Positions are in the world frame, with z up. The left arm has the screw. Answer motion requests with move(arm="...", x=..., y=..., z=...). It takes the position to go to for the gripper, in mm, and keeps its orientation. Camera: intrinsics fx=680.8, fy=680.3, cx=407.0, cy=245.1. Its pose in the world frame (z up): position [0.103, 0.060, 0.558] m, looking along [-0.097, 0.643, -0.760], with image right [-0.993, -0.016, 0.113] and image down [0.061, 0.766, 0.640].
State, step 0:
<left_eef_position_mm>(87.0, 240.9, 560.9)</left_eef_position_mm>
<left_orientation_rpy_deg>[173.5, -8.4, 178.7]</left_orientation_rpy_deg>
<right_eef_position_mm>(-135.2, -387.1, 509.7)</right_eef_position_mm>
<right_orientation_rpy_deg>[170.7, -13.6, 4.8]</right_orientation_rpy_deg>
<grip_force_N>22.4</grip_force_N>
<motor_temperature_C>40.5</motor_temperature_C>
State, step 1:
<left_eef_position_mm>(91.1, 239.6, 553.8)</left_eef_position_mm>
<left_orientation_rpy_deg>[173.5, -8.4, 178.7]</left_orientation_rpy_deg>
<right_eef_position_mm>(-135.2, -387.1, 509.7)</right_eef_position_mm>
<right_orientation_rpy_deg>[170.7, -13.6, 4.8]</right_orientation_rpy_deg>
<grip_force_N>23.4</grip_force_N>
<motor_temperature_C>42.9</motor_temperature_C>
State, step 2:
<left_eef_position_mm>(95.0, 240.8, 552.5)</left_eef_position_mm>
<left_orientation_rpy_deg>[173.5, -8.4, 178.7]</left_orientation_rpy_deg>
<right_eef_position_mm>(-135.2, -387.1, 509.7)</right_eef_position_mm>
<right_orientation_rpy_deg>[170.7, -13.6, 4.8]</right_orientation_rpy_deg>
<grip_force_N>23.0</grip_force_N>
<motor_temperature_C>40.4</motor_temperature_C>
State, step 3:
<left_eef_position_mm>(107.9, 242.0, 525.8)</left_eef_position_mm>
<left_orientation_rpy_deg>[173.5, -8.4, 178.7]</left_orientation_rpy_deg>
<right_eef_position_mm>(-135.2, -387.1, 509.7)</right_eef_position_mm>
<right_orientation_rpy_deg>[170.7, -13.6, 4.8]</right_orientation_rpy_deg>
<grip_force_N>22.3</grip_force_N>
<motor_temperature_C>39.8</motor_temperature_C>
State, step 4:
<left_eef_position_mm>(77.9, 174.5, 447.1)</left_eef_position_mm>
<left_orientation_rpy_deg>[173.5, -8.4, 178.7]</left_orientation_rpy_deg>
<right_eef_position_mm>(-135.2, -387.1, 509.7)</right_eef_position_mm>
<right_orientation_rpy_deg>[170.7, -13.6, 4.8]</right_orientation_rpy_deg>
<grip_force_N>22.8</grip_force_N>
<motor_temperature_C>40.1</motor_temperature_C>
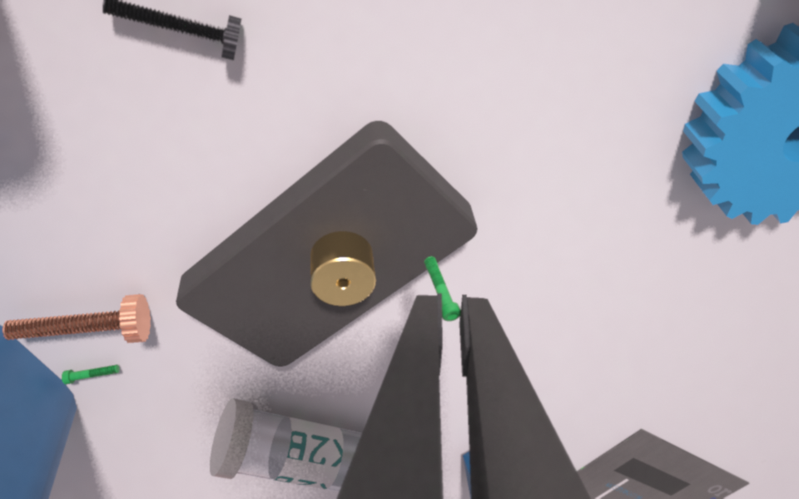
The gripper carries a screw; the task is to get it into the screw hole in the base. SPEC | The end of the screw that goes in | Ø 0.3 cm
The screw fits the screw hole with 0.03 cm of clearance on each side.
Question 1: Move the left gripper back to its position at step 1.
move(arm="left", x=91.1, y=239.6, z=553.8)

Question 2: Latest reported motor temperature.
40.1 C

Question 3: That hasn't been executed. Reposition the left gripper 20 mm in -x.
move(arm="left", x=57.9, y=174.5, z=447.1)

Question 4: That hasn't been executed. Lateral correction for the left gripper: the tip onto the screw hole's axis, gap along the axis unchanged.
move(arm="left", x=99.6, y=188.6, z=447.1)
